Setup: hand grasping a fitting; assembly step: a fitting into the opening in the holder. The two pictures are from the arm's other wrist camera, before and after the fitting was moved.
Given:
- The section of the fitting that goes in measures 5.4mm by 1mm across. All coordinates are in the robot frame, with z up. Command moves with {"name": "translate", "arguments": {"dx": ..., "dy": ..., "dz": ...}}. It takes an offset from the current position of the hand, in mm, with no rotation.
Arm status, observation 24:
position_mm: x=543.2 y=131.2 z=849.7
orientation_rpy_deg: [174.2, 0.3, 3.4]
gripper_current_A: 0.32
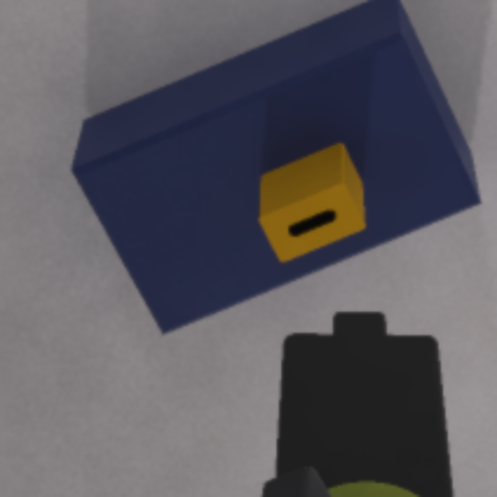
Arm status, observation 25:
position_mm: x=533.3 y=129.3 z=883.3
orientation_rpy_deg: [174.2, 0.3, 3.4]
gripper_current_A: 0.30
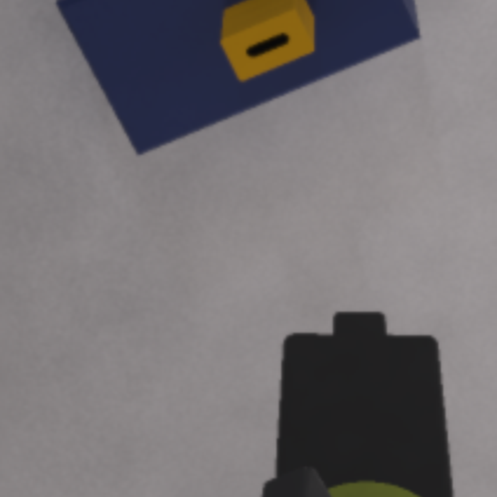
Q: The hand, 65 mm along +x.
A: {"name": "translate", "arguments": {"dx": 65.0, "dy": 0.0, "dz": 0.0}}
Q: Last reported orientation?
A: [174.2, 0.3, 3.4]
